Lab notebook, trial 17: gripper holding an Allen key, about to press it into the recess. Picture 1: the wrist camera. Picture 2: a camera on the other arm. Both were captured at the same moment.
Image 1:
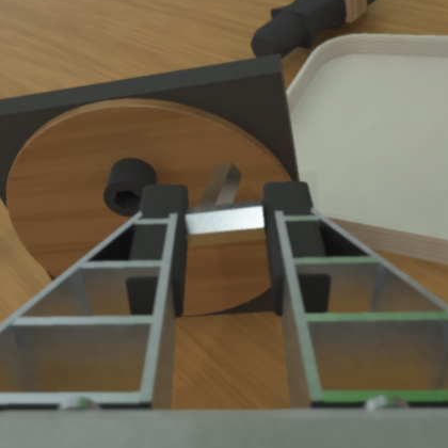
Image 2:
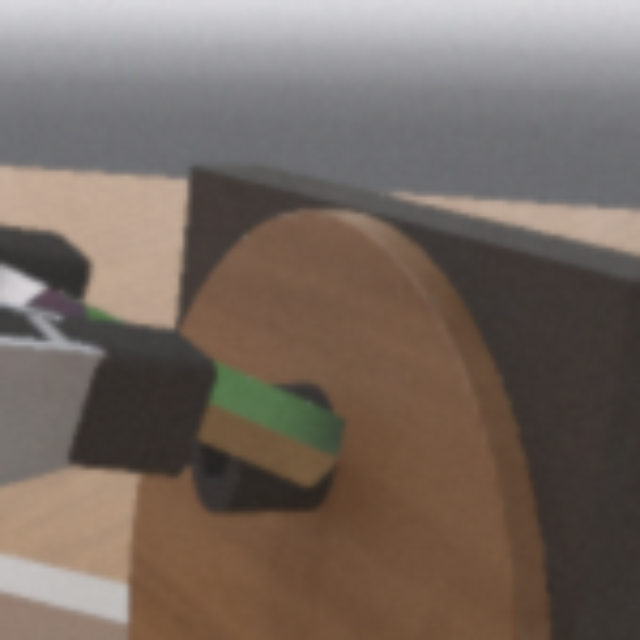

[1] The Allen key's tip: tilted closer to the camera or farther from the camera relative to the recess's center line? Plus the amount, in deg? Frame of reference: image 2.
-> farther, 6°
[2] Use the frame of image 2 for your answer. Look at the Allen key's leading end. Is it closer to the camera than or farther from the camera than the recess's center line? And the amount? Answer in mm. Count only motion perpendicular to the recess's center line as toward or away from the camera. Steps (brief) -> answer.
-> Image 2: tip at (322, 450), recess at (214, 449)
Image 1: tip at (227, 175), recess at (127, 199)
Let g be the gap along the axis, d the offset away from image 2's camera, and s the offset downward in image 2
s ≈ 0.3 mm
In image 2 it looks -9.8 mm out along the axis: 0.92 g + 0.39 d = -9.8
In image 1 it looks 23.9 mm across the axis (right is positive): -0.73 d + 0.68 s = 23.9
Solving: g = 3.1 mm, d = -32.5 mm
So: closer, 32.5 mm
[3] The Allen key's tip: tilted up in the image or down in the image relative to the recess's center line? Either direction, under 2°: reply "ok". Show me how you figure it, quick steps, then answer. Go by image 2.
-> Tip at (322, 450)
10 mm back along its center line: (233, 411)
If it were straight, that would be at (220, 452)
The difference has a component of 40.8 px up in the image
At about 10.71 px/mm, that's 40.8 / 10.71 = 3.8 mm
Its back end leans asin(3.8 / 10) = 22° that way, so its tip points down in the image
So: down
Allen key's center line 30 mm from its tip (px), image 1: (210, 216)
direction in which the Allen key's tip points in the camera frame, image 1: [0.17, -0.33, 0.93]
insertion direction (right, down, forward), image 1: [0.10, -0.67, 0.73]
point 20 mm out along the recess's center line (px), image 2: (39, 453)
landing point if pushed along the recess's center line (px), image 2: (352, 449)
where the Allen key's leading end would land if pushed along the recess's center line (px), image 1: (227, 168)
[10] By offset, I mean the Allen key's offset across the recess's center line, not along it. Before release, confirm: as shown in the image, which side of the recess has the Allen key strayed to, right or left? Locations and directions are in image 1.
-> Right
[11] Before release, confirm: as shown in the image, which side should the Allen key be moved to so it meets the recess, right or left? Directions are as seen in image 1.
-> Left
